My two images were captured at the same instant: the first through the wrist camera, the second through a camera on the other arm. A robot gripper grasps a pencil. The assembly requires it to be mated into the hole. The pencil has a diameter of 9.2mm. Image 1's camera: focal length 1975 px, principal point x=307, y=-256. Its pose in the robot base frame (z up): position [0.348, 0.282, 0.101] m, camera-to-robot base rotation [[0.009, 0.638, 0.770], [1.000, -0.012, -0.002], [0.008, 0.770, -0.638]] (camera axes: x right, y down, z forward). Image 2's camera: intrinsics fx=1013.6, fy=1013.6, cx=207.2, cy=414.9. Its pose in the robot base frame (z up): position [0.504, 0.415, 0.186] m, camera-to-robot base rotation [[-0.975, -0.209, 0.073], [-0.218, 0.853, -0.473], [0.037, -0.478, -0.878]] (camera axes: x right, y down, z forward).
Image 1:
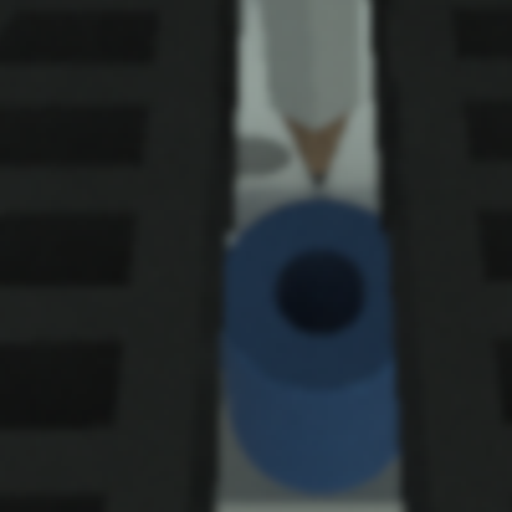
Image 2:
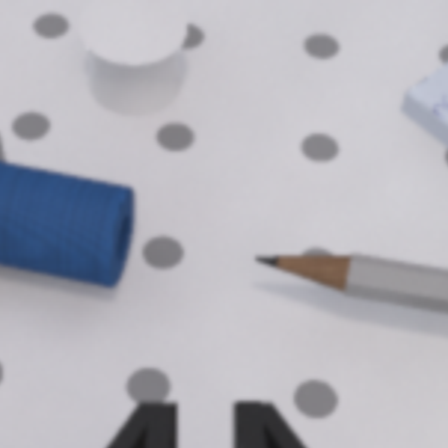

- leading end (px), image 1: x=319, y=183
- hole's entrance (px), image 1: x=320, y=291
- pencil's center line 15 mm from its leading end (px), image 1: x=315, y=108
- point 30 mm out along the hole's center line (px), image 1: x=319, y=156
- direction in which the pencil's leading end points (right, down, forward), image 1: [0.02, 0.61, 0.79]
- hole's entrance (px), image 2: x=123, y=238
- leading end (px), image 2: x=254, y=258
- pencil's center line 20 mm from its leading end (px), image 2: x=348, y=274
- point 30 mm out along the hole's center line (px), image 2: x=259, y=265
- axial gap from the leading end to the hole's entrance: 29 mm
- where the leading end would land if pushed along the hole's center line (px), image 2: x=122, y=231
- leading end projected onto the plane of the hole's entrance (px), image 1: x=320, y=311
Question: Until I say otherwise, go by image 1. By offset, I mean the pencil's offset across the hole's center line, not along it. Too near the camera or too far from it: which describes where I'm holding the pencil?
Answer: Too near the camera.
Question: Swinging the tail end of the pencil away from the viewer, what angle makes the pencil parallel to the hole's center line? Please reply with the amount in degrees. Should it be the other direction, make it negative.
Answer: +2
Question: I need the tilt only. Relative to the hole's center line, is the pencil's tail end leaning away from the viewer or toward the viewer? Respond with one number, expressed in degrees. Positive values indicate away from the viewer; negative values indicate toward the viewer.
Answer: -2
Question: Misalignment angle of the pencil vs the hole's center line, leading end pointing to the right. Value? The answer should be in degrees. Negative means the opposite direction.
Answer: +1
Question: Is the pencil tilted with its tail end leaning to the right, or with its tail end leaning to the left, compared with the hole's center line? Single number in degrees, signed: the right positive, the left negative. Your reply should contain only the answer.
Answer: -1
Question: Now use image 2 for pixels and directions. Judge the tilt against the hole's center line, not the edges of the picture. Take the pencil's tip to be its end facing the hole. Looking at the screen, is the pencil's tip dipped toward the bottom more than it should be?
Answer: Yes
